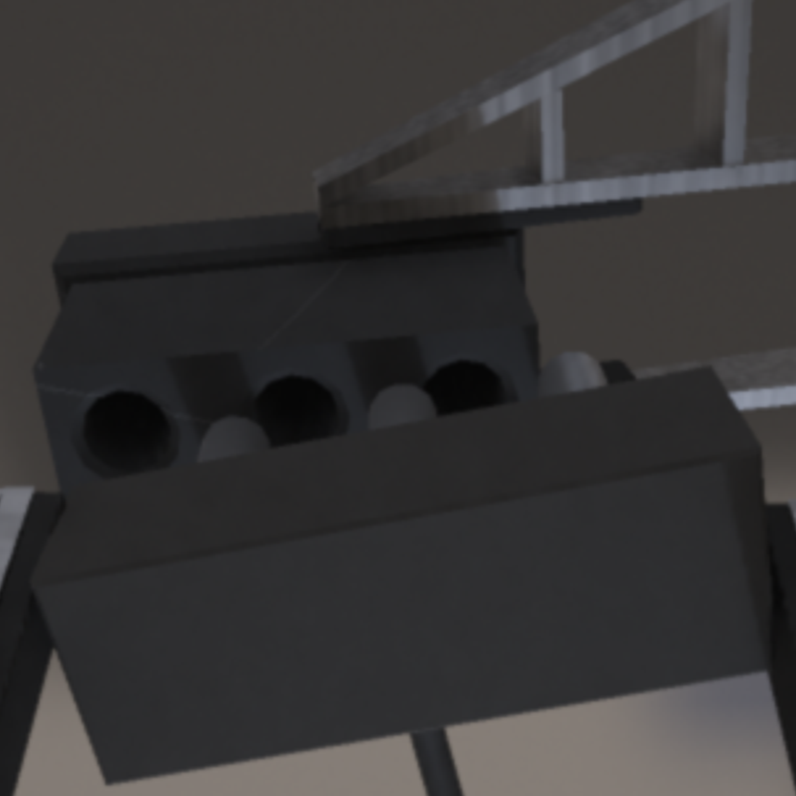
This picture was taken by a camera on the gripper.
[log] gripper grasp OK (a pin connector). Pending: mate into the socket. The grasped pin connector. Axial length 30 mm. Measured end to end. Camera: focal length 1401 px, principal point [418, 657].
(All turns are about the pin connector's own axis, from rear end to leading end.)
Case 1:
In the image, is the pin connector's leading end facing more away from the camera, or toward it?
away

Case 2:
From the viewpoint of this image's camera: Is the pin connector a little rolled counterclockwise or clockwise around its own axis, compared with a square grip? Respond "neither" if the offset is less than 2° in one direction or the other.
counterclockwise

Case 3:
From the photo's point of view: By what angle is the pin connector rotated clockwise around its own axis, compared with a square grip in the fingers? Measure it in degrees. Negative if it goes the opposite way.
-12
